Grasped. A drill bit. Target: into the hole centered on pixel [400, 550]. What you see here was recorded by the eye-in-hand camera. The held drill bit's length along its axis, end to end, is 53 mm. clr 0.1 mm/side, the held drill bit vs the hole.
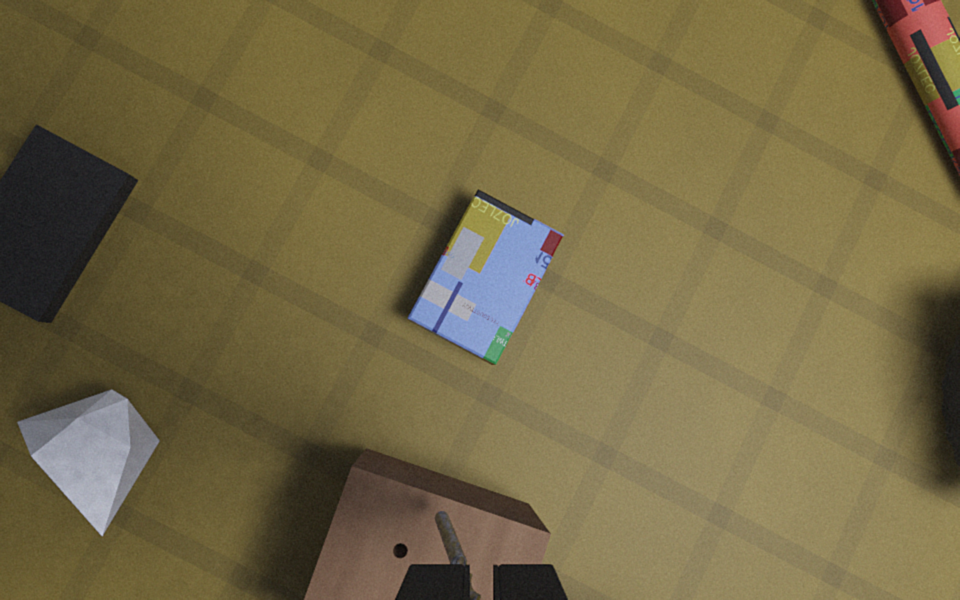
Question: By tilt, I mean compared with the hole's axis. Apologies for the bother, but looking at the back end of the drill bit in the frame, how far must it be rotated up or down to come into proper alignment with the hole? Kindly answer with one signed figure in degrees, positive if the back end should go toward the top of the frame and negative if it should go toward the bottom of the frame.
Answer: +10°

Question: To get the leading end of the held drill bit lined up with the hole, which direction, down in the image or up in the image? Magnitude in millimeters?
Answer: 9 mm down

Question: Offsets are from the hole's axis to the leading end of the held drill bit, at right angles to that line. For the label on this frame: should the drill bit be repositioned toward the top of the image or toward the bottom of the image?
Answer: Bottom

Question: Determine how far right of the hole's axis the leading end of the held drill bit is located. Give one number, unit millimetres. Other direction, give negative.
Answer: 9

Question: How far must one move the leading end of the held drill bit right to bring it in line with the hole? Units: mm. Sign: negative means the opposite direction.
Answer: -9

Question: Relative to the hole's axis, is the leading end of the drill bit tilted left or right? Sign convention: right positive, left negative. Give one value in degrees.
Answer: -7

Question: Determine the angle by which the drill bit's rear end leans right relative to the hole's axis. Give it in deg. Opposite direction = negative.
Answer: 7
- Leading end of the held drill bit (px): (441, 517)
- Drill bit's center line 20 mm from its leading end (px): (456, 555)
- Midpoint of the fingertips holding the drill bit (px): (481, 592)
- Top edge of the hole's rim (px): (400, 543)
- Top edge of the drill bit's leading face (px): (441, 510)
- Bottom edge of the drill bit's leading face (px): (441, 524)
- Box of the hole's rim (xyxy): [392, 543, 407, 558]
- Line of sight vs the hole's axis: 14°
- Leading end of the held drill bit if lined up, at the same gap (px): (398, 560)
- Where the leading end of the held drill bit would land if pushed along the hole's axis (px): (440, 509)
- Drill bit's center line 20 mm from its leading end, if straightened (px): (443, 538)
